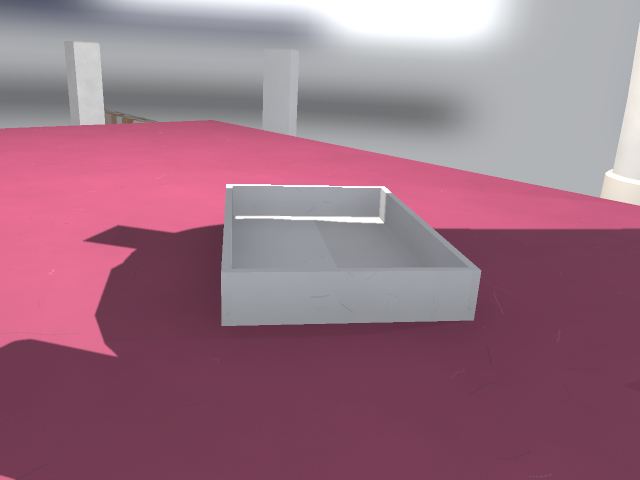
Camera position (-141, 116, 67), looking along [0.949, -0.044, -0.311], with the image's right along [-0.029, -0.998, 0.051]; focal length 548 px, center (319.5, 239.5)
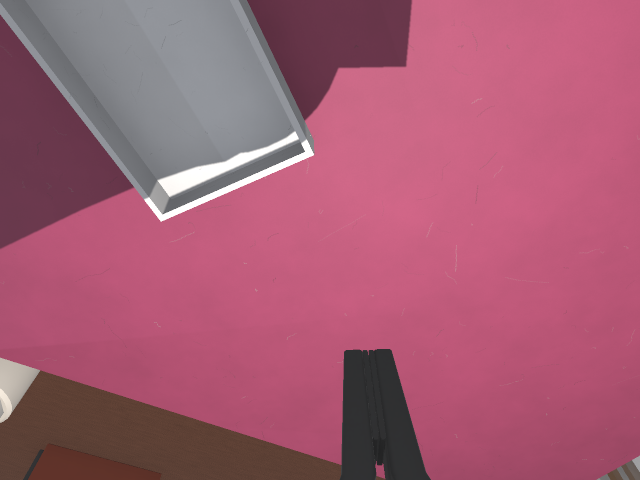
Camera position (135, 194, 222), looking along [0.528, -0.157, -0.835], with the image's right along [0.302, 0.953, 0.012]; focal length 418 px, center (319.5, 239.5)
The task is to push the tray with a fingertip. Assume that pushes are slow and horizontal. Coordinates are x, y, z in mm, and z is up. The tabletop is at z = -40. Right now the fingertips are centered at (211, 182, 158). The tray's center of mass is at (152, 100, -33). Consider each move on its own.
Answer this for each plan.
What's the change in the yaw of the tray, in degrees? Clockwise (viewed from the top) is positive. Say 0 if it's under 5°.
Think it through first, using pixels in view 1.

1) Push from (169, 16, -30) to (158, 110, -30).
Center of mass: (324, 246)
Path: (462, 237) to (306, 237)
Looking along the push, its line passes 6 mm right of the center of mass.
Pushing on the right turns it counterclockwise.
Answer: -9

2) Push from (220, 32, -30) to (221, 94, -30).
Center of mass: (324, 246)
Path: (418, 214) to (328, 210)
Looking along the push, its line passes 68 mm right of the center of mass.
Pushing on the right turns it counterclockwise.
Answer: -23

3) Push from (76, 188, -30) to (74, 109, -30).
Center of mass: (324, 246)
Path: (124, 290) to (310, 298)
Looking along the push, its line passes 78 mm right of the center of mass.
Pushing on the right turns it counterclockwise.
Answer: -20

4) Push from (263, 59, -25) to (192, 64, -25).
Center of mass: (324, 246)
Path: (373, 191) to (377, 216)
Looking along the push, its line passes 32 mm left of the center of mass.
Pushing on the left turns it clockwise.
Answer: 12

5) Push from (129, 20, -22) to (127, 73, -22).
Center of mass: (324, 246)
Path: (478, 247) to (378, 244)
Looking along the push, its line passes 26 mm left of the center of mass.
Pushing on the left turns it clockwise.
Answer: 14

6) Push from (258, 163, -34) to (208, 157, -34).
Center of mass: (324, 246)
Path: (234, 198) to (234, 217)
Looking along the push, its line passes 50 mm right of the center of mass.
Pushing on the right turns it counterclockwise.
Answer: -8

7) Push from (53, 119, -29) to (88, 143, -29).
Center of mass: (324, 246)
Path: (284, 317) to (233, 280)
Looking along the push, its line passes 72 mm left of the center of mass.
Pushing on the left turns it clockwise.
Answer: 15

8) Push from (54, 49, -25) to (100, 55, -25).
Center of mass: (324, 246)
Path: (461, 312) to (423, 269)
Looking along the push, its line passes 38 mm right of the center of mass.
Pushing on the right turns it counterclockwise.
Answer: -7
